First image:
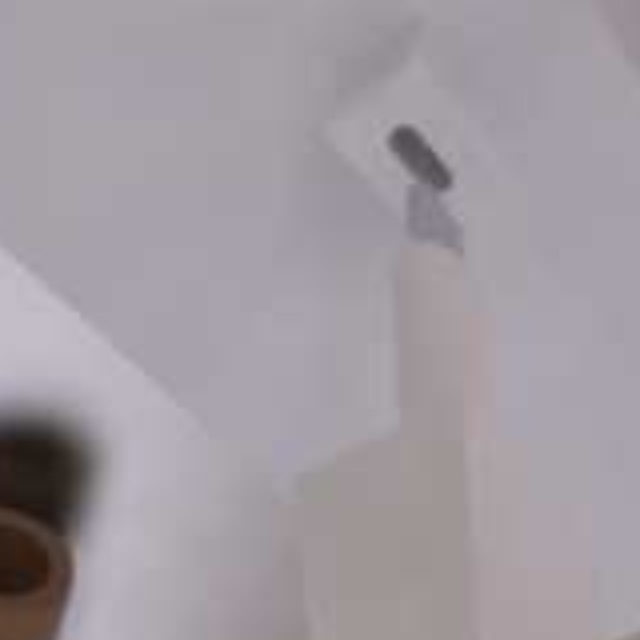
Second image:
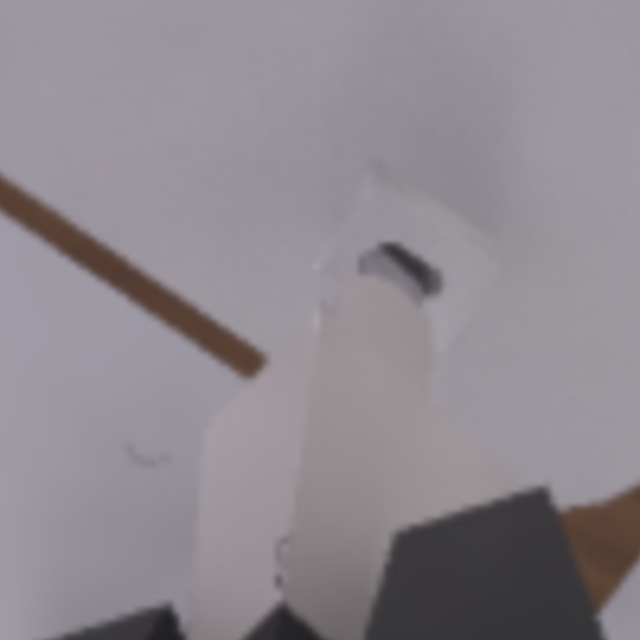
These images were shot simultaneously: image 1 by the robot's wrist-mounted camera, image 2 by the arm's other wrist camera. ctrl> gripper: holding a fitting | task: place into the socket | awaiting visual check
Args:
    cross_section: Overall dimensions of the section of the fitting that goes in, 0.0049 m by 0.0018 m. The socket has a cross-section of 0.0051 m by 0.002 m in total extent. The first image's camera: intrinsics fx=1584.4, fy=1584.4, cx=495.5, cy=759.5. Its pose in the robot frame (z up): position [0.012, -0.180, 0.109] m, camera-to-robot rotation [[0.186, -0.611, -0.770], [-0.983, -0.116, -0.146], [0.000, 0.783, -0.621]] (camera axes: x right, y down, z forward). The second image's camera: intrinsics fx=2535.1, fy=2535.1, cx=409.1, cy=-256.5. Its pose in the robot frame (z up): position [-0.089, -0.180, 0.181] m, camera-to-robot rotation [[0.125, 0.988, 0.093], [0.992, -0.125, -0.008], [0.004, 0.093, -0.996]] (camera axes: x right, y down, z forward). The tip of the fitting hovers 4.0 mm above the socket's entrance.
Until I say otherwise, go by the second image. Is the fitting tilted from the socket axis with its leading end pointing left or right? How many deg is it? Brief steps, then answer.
Leading end at (391, 276)
30 mm back along its center line: (358, 472)
If it were straight, that would be at (389, 453)
The difference has a component of 30.5 px left
At about 19.5 px/mm, that's 30.5 / 19.5 = 1.6 mm
Its tail end leans asin(1.6 / 30) = 3° that way, so its leading end points right
Answer: Right, 3 deg
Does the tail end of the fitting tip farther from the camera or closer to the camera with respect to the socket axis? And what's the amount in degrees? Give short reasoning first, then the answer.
Leading end at (391, 276)
30 mm back along its center line: (358, 472)
If it were straight, that would be at (389, 453)
The difference has a component of 19.8 px farther from the camera
At about 18.9 px/mm, that's 19.8 / 18.9 = 1.0 mm
Its tail end leans asin(1.0 / 30) = 2° that way, so its leading end points closer to the camera
Answer: Farther, 2 deg
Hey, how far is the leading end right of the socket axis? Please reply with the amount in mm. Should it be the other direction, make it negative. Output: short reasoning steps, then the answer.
Leading end at (391, 276), socket at (409, 270)
Gap along the axis ≈ 4.0 mm
Pushed straight in, it lands at (391, 258)
Its miss has a component of 18.5 px left
Scale that way ≈ 15.48 px/mm
Offset = 18.5 / 15.48 = 1.2 mm
Answer: -1.2
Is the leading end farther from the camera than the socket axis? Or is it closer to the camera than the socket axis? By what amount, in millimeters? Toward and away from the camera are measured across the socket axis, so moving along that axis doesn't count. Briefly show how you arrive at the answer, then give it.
The second image: leading end at (391, 276), socket at (409, 270)
The first image: leading end at (434, 214), socket at (421, 160)
Let g be the gap along the axis, d the offset away from the second image's camera, and s the offset to the right in the second image
s ≈ -1.2 mm
In the second image it looks 0.4 mm out along the axis: 0.29 g + 0.96 d + 0.01 s = 0.4
In the first image it looks 2.9 mm out along the axis: 0.51 g - 0.84 d - 0.19 s = 2.9
Solving: g = 4.0 mm, d = -0.8 mm
Answer: Closer, 0.8 mm
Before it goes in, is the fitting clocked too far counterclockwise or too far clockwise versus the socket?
clockwise
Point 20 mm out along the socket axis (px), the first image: (409, 370)
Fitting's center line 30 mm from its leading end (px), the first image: (457, 565)
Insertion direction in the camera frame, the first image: [0.00, -0.78, 0.62]
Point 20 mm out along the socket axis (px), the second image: (411, 375)
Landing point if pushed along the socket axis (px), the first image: (436, 177)
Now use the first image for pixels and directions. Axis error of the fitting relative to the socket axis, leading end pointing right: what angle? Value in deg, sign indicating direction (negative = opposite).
-3
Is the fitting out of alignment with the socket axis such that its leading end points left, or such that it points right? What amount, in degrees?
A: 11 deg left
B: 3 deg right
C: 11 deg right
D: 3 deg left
D
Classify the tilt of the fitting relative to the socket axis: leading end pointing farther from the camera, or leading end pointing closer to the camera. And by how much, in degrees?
Farther, 1 deg
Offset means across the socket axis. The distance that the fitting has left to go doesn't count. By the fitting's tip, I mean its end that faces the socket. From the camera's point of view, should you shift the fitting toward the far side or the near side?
The near side
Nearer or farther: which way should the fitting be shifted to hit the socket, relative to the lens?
Nearer
